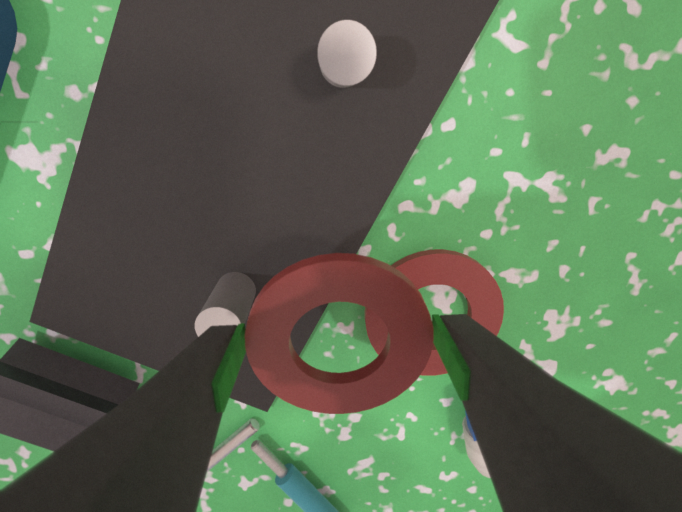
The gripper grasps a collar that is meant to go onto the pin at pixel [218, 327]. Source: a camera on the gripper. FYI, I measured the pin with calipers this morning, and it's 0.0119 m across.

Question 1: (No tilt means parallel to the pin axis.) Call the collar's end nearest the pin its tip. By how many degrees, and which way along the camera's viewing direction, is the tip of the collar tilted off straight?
4° toward the camera

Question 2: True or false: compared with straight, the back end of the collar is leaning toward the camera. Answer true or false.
false

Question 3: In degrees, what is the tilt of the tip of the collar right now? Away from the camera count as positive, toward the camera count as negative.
-4°

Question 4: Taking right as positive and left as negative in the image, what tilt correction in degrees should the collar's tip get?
2°

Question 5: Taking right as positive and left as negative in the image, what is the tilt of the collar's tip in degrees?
-2°

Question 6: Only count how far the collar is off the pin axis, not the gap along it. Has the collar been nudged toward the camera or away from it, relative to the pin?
Toward it

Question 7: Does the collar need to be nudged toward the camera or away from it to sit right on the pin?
Away from it

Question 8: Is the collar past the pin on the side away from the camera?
No

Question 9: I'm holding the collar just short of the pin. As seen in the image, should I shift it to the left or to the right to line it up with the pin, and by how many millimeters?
To the left, 29.6 mm
